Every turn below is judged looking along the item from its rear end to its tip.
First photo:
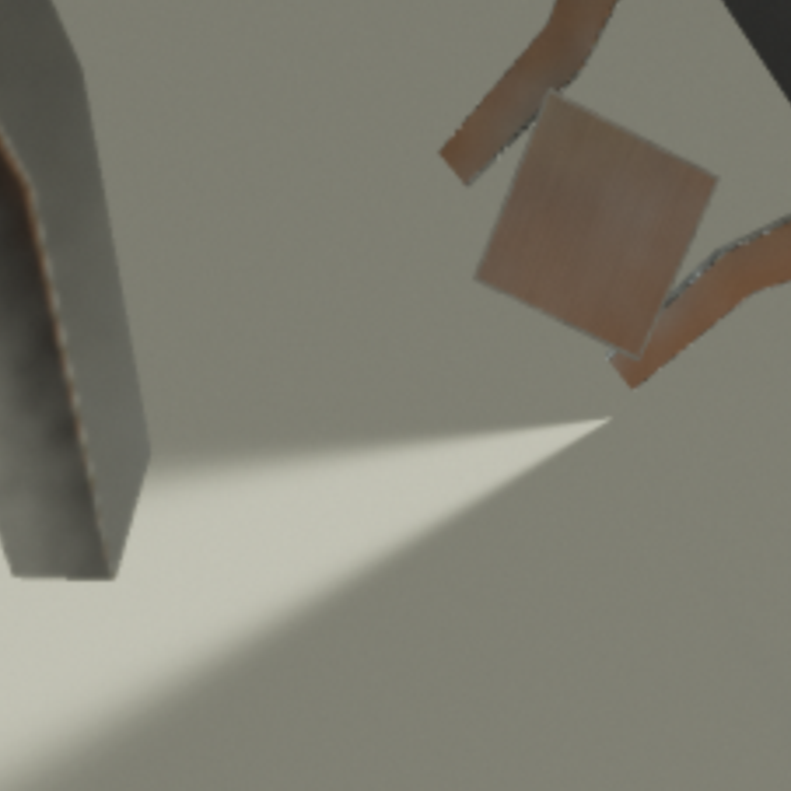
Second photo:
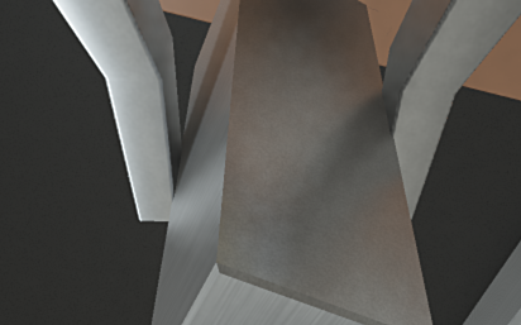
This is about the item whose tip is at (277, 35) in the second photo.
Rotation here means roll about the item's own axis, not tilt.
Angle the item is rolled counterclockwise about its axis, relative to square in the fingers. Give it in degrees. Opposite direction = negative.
-23.9

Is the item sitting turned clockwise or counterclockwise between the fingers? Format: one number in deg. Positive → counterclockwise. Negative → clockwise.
-23.9
